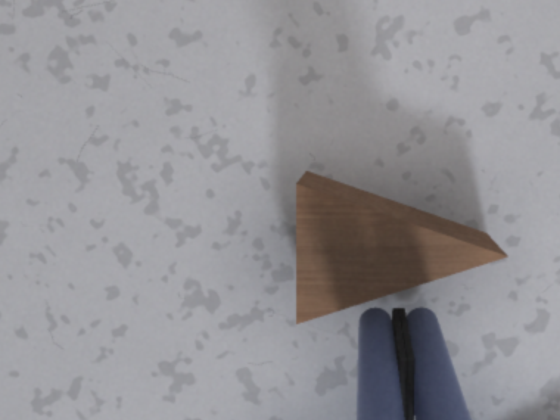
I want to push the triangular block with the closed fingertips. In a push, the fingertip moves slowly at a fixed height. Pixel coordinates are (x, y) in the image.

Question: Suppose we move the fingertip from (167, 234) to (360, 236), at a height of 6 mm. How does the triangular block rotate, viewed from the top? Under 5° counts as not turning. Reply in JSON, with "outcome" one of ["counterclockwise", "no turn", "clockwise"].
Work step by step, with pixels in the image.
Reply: In the image, it goes mostly right.
The center of mass is at (367, 242). Projected to the push's height, it's at (366, 236).
The push's line passes through the center of mass.
Pushing right, through the center of mass, slides it with almost no turn.
Answer: {"outcome": "no turn"}
